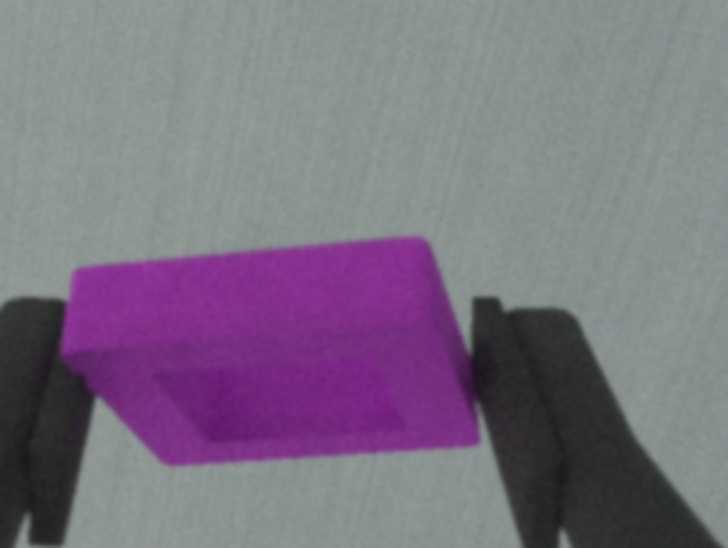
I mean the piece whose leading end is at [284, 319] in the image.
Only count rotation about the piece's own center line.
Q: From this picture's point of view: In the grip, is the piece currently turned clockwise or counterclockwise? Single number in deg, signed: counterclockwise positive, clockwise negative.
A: 15

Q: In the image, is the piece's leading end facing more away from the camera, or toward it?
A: away
